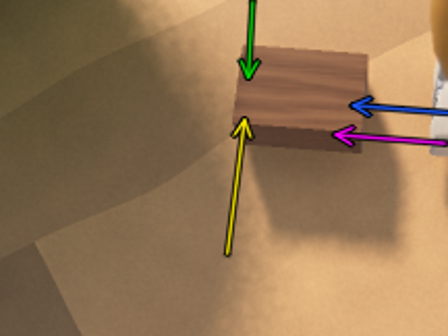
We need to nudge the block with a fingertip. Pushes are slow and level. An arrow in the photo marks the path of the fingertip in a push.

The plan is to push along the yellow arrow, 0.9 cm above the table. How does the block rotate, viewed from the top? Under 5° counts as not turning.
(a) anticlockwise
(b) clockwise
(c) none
b
